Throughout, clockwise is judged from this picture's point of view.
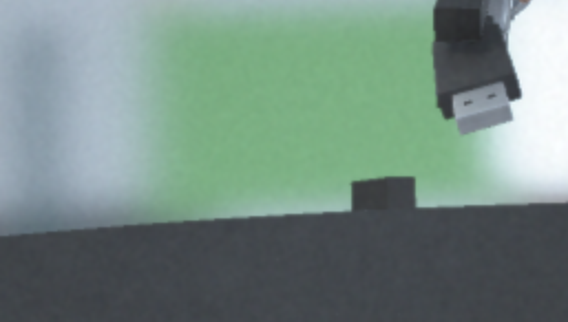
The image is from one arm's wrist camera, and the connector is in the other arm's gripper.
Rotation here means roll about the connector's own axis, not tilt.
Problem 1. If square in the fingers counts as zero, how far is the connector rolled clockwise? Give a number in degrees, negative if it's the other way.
-15
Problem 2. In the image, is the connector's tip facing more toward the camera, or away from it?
toward
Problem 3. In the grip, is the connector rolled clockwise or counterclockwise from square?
counterclockwise
